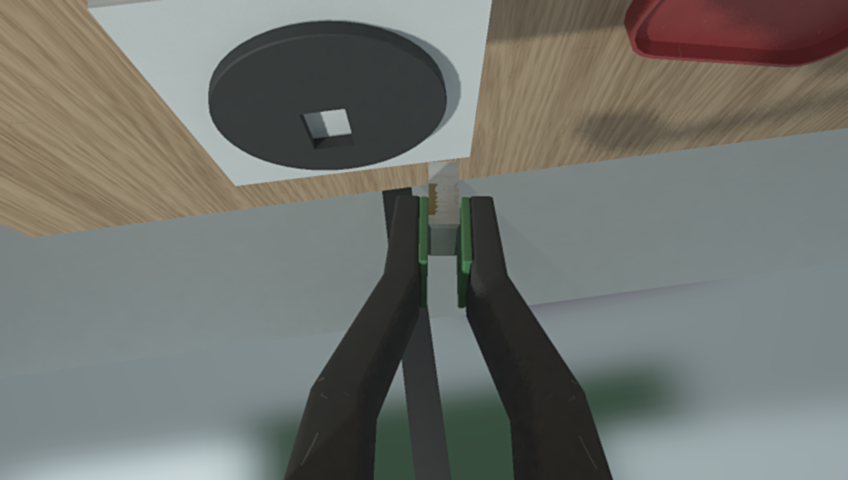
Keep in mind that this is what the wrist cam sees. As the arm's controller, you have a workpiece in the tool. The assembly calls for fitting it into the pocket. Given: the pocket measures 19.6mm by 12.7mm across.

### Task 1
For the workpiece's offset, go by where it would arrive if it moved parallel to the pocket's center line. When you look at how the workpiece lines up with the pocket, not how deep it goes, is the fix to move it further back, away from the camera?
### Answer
Yes
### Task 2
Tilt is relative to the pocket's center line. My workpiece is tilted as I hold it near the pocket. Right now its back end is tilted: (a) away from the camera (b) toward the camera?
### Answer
b
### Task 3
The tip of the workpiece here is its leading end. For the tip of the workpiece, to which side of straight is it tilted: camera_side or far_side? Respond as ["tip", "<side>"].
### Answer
["tip", "far_side"]
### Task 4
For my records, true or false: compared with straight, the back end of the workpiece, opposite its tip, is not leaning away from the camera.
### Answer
True
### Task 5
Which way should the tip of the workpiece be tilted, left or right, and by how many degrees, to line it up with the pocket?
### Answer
Left, 8.2 degrees
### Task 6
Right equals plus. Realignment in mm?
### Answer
-30.2 mm
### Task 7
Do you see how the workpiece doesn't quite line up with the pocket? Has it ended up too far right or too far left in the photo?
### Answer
It's ended up too far right.
